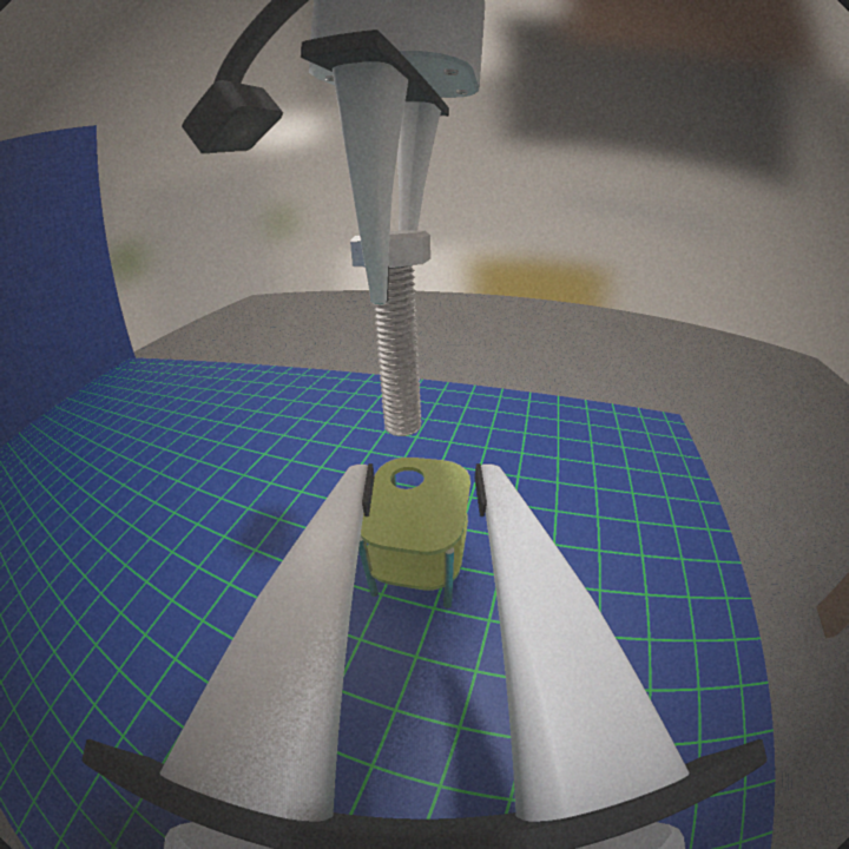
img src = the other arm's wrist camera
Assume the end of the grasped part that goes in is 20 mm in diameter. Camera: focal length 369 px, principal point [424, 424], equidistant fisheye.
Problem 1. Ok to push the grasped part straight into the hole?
Yes. It's lined up and straight, so guide it straight in.
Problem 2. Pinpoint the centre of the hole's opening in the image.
[407, 477]
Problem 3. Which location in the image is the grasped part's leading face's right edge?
[419, 425]
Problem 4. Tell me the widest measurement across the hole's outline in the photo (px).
34 px
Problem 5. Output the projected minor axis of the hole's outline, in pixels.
22 px
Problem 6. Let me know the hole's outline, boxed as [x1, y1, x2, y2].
[390, 466, 424, 489]
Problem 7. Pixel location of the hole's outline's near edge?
[408, 489]
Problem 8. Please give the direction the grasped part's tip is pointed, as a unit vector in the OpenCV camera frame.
[0.03, 0.84, 0.54]
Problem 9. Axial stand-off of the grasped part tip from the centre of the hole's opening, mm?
36.2 mm
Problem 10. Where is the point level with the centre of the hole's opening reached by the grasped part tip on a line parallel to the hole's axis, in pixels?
[407, 477]
